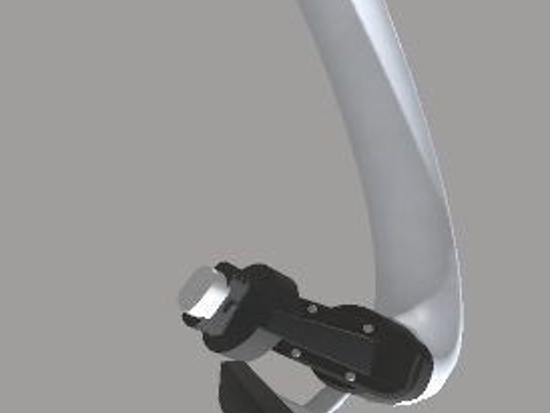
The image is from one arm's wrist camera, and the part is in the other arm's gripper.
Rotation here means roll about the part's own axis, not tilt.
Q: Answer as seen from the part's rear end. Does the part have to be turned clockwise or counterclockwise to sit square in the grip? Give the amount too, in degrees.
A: clockwise, 19°
